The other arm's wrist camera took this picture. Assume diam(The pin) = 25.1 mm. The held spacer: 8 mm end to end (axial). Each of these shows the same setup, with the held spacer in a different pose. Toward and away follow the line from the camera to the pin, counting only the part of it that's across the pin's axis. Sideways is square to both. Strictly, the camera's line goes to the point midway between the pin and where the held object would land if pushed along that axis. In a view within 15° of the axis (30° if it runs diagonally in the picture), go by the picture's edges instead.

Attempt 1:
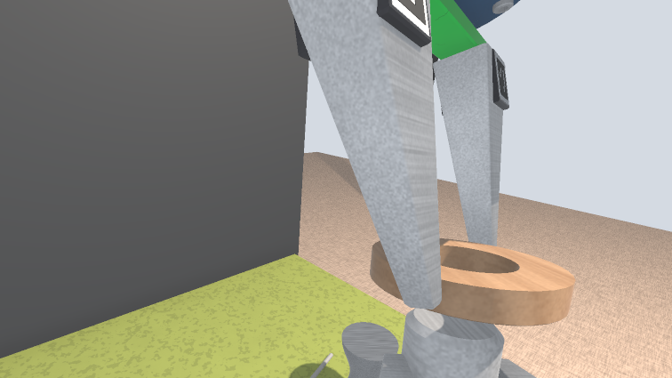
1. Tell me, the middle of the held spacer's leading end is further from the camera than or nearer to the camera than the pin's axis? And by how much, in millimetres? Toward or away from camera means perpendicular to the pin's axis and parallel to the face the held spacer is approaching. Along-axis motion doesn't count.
0.0 mm
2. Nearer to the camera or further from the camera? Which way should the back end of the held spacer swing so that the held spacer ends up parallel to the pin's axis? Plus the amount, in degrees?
0 deg
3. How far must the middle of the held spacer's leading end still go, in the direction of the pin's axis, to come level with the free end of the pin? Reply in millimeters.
10.4 mm

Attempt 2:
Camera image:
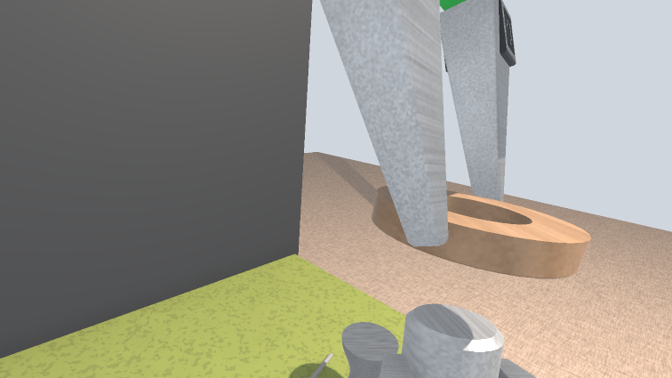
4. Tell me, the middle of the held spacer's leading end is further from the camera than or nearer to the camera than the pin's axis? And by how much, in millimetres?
2.9 mm nearer
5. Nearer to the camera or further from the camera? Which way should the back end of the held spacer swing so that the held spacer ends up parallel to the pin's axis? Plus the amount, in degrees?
4 deg further
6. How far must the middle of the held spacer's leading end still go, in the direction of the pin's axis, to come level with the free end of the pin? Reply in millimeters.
24.4 mm

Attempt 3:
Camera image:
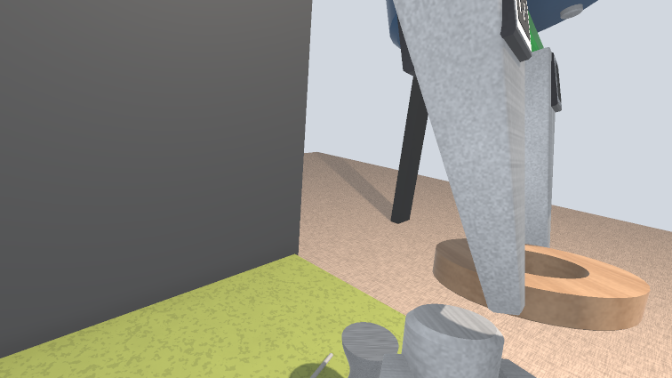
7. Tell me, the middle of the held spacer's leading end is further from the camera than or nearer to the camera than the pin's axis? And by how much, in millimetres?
12.3 mm further
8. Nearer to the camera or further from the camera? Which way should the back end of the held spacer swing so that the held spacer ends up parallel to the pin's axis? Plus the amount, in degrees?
1 deg further
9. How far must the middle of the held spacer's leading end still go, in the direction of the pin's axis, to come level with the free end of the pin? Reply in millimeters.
9.7 mm
